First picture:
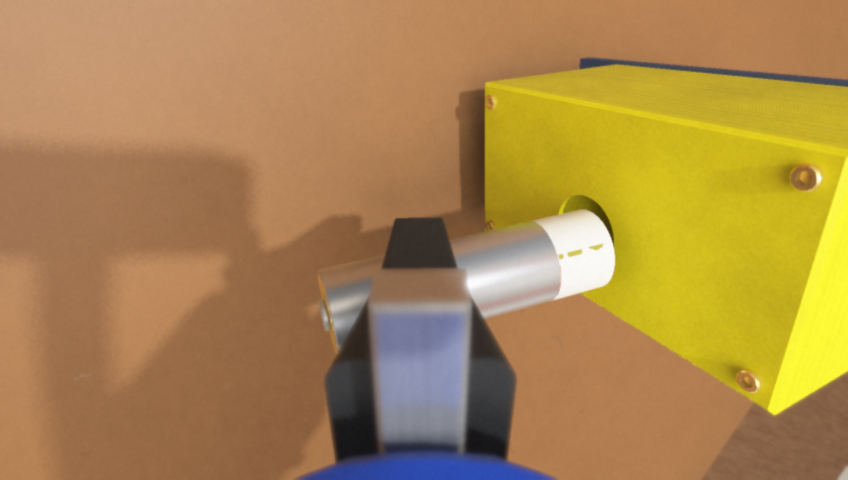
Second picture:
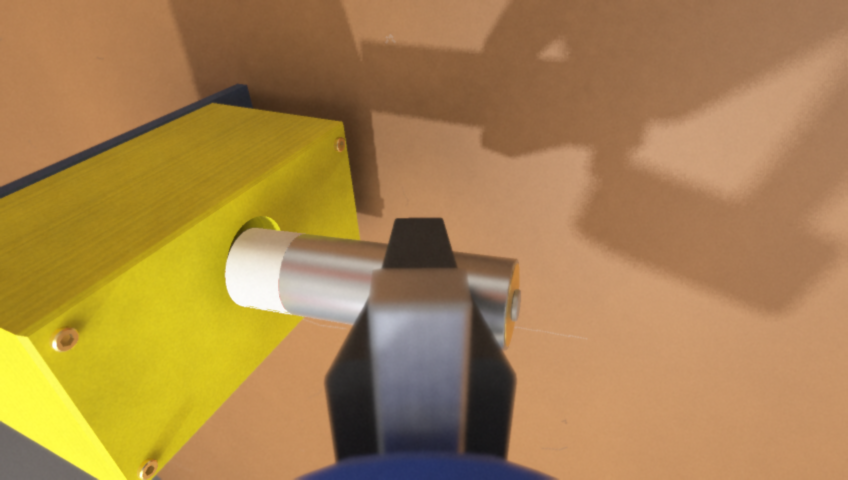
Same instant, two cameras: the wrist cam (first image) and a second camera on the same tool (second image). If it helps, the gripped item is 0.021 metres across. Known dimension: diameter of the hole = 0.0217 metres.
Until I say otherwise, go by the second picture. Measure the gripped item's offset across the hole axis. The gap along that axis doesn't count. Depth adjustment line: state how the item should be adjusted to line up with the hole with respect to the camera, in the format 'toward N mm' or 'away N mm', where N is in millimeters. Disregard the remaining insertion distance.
away 5.0 mm

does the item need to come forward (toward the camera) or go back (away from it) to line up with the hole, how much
back, 5.0 mm

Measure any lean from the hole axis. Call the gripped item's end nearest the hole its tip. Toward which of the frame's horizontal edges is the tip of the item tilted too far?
Toward the bottom edge

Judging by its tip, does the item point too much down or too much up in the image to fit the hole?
down

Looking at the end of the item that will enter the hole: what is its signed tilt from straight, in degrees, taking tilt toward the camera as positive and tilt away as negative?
4°

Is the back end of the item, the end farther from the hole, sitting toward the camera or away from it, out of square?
Away from it
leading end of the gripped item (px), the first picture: [589, 248]
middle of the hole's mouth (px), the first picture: [583, 233]
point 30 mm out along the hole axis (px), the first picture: [493, 260]
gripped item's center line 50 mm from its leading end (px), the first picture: [410, 293]
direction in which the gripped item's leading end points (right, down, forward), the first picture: [0.94, -0.21, 0.26]
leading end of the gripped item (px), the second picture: [250, 266]
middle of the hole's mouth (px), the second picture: [256, 254]
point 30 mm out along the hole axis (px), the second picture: [346, 279]
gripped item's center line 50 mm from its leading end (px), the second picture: [429, 292]
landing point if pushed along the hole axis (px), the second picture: [240, 263]
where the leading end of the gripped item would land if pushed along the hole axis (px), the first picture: [600, 244]
